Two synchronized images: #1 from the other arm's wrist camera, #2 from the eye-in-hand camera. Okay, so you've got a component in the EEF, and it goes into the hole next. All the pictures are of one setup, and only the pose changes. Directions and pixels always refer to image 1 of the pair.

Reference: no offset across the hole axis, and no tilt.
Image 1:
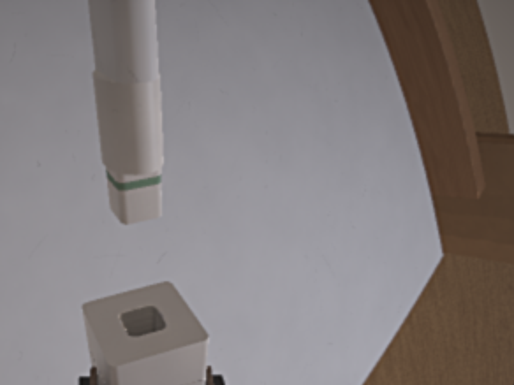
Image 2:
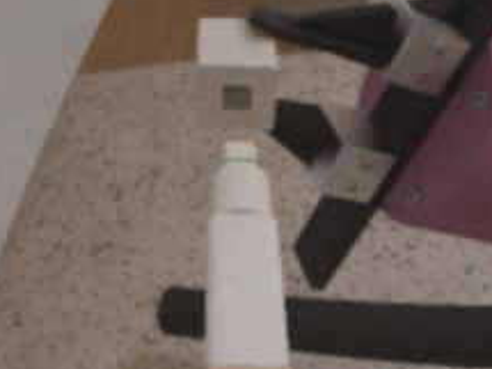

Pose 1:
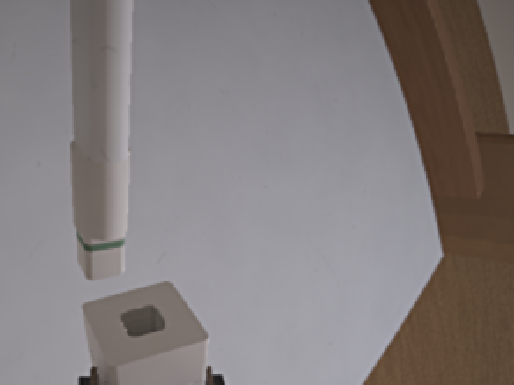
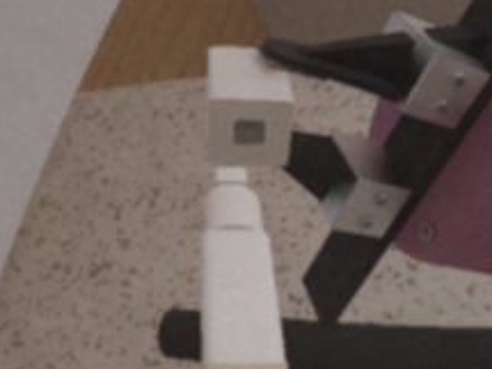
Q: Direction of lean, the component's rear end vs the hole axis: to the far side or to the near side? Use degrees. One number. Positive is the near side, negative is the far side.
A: 0
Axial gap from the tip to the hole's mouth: 10 mm

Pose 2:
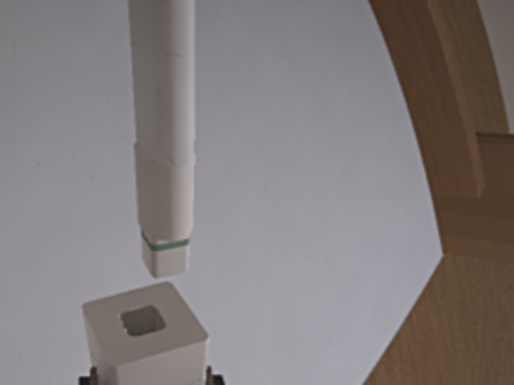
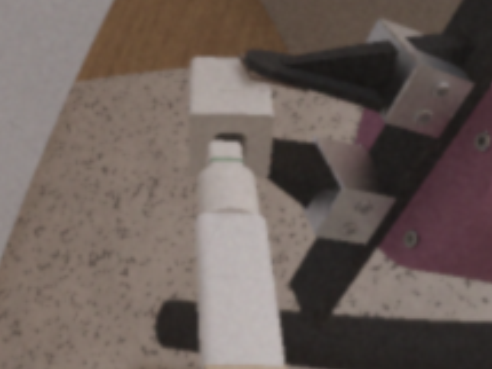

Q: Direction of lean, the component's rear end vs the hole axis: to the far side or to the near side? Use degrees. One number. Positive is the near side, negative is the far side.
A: 2
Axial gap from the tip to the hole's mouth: 9 mm

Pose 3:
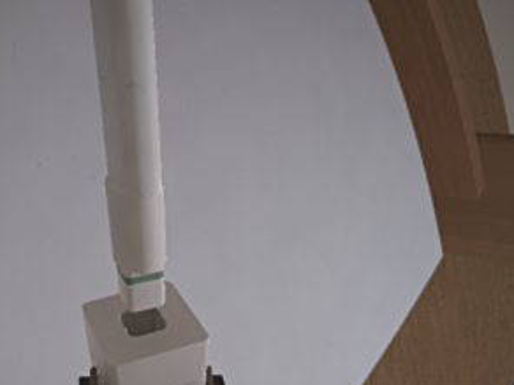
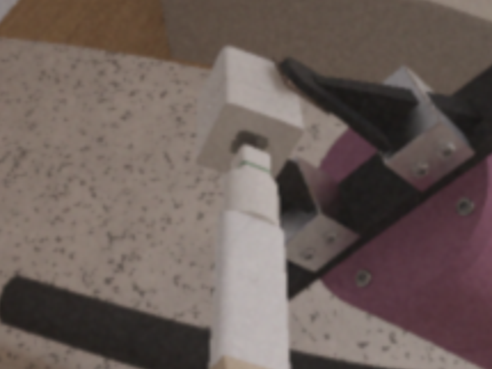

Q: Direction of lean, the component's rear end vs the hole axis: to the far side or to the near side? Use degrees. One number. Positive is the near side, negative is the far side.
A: -3
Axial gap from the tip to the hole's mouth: 5 mm

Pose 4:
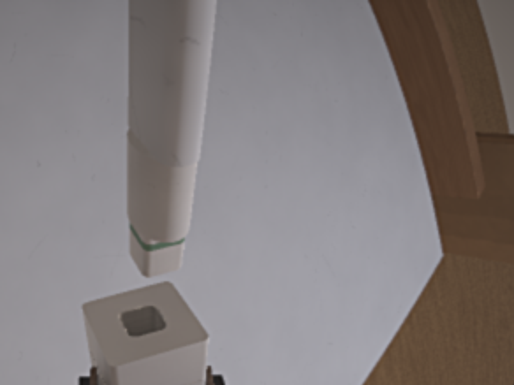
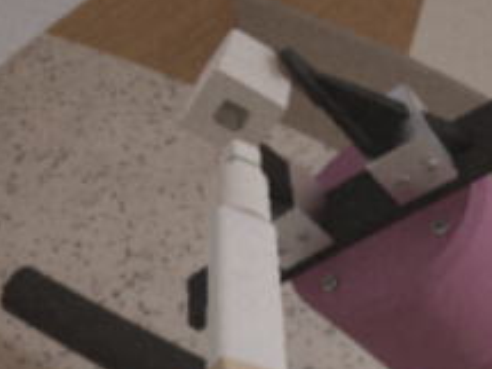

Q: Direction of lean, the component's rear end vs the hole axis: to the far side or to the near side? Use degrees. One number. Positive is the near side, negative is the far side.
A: 10
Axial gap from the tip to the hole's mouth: 14 mm
